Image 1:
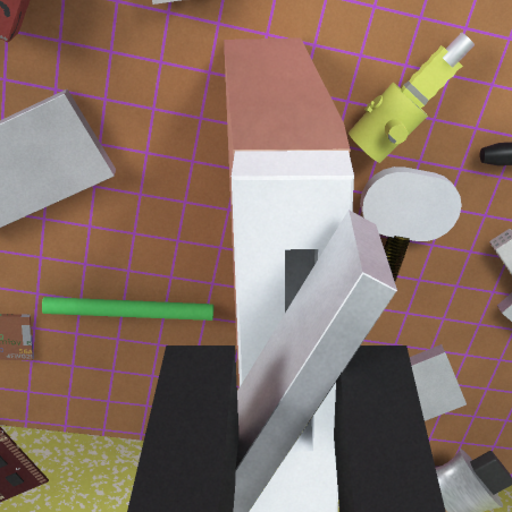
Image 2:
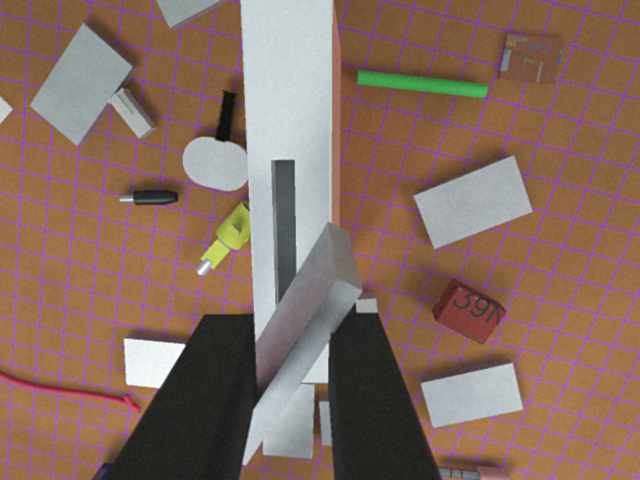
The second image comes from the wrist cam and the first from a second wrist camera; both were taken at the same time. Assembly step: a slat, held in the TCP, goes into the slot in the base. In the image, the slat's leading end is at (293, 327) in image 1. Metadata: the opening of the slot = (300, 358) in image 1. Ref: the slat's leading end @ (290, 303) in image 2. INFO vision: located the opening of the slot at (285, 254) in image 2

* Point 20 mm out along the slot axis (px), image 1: (302, 412)
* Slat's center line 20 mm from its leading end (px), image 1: (292, 370)
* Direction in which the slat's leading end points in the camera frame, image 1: [0.01, -0.36, 0.93]
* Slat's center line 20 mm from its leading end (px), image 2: (288, 340)
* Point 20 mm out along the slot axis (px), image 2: (280, 273)
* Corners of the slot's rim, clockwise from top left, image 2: (270, 159), (294, 159), (297, 338), (276, 339)
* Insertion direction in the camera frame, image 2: [-0.01, -0.25, 0.97]
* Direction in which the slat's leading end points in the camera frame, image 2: [-0.04, -0.39, 0.92]
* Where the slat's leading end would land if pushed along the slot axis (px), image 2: (291, 295)
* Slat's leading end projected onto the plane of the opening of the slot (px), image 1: (292, 309)
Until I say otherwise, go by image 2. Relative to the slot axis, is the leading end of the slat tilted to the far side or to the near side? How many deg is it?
Near side, 8.0 degrees
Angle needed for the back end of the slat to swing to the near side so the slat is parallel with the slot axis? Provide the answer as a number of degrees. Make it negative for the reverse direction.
8.0
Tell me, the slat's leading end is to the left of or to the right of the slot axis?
Right
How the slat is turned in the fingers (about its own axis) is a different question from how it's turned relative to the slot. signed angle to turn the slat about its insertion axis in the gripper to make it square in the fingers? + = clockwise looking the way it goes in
-29.0°
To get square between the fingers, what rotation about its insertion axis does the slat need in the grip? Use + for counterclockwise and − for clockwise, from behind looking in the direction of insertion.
29.0°
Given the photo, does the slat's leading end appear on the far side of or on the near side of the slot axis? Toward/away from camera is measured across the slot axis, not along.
Far side
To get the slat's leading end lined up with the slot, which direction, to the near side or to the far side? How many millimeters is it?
Near side, 14.1 mm
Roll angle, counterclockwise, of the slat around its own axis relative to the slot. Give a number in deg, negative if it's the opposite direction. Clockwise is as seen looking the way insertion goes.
-29.0
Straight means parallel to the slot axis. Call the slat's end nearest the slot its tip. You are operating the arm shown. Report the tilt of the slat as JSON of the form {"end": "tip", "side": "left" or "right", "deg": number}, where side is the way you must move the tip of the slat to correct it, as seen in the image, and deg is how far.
{"end": "tip", "side": "right", "deg": 2.8}
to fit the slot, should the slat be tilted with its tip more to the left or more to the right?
right
